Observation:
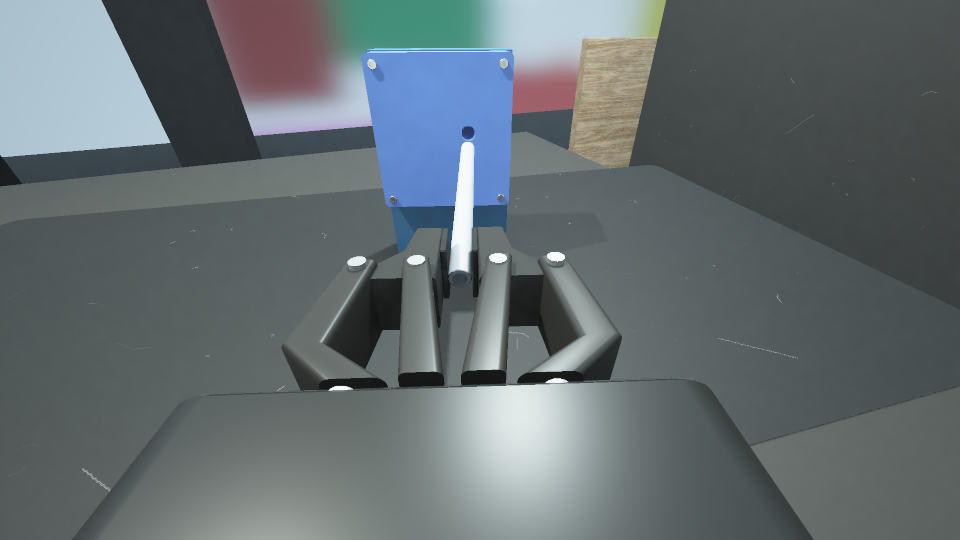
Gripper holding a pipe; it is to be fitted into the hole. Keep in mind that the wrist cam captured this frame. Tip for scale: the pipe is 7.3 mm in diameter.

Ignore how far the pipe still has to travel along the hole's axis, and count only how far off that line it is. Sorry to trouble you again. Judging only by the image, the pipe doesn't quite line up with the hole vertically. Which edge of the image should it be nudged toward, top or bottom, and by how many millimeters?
Top, 3.7 mm
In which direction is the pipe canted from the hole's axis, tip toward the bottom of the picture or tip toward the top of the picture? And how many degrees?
5° up
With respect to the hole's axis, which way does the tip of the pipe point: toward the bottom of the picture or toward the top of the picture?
Up
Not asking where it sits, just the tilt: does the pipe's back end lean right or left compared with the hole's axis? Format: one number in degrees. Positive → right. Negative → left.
-1
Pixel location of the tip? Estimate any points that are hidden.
(467, 148)
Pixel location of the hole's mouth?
(468, 133)
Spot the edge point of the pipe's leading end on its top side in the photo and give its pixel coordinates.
(467, 141)
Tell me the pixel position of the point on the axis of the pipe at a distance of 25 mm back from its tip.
(466, 166)
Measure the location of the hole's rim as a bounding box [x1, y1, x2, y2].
[461, 126, 474, 139]
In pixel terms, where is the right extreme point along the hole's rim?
(474, 133)
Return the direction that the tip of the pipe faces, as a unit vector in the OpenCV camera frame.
[-0.02, -0.62, 0.79]
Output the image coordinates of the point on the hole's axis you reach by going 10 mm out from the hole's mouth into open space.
(468, 137)
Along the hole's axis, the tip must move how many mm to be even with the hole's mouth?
Hard to tell from nearly end-on: about 8 to 31 mm. A look from the side would settle it.
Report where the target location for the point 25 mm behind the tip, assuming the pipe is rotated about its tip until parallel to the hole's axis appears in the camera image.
(467, 162)
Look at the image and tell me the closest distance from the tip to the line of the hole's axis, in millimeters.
3.7
